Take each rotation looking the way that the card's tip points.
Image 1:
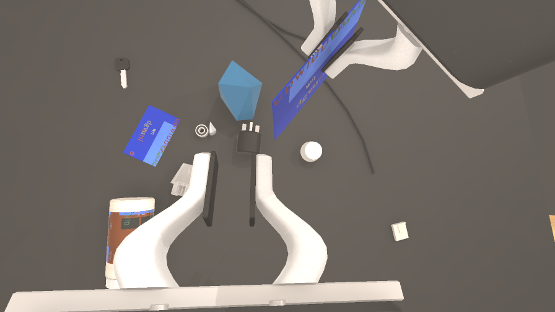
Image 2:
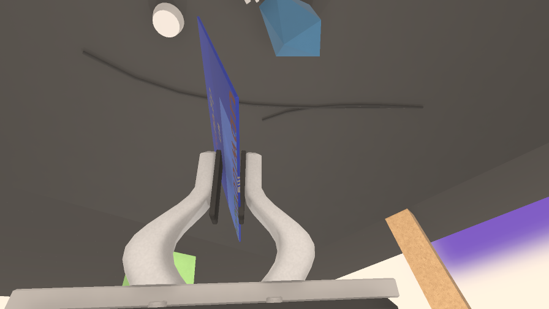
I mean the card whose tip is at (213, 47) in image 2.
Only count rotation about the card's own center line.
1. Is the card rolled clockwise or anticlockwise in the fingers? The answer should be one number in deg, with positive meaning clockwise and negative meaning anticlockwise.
19
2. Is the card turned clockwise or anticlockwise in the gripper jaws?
Clockwise
